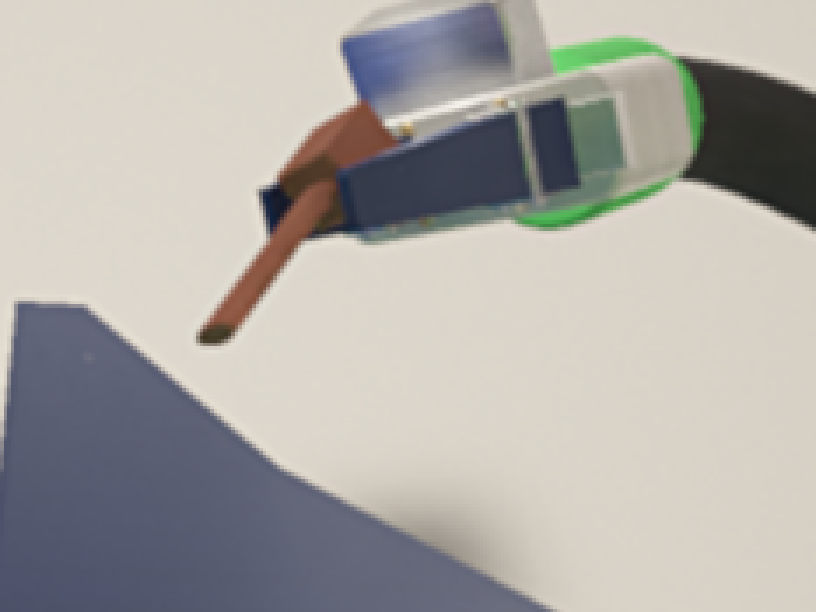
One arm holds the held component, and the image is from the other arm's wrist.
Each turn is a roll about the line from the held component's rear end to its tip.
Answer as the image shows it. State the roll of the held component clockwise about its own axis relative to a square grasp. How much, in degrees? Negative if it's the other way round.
-13.0
